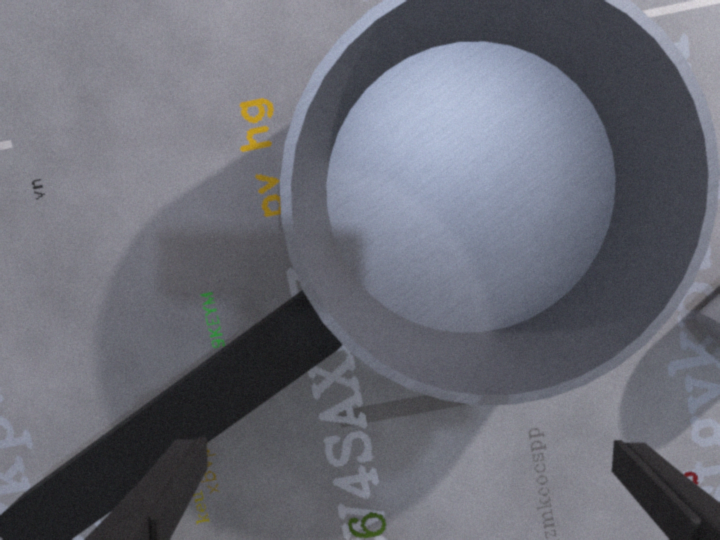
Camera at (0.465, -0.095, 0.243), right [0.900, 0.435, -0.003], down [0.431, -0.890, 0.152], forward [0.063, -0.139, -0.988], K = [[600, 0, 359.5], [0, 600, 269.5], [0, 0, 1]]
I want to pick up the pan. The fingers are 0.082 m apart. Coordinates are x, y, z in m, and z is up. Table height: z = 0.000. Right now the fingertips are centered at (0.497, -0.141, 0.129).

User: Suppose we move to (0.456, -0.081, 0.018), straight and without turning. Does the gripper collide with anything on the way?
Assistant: No

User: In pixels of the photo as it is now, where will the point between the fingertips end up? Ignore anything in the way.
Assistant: (358, 132)

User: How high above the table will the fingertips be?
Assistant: 0.018 m

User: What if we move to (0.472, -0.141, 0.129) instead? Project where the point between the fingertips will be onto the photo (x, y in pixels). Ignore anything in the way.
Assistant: (294, 401)

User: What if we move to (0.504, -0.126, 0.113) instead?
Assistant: (460, 378)

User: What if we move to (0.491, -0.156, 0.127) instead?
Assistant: (349, 501)
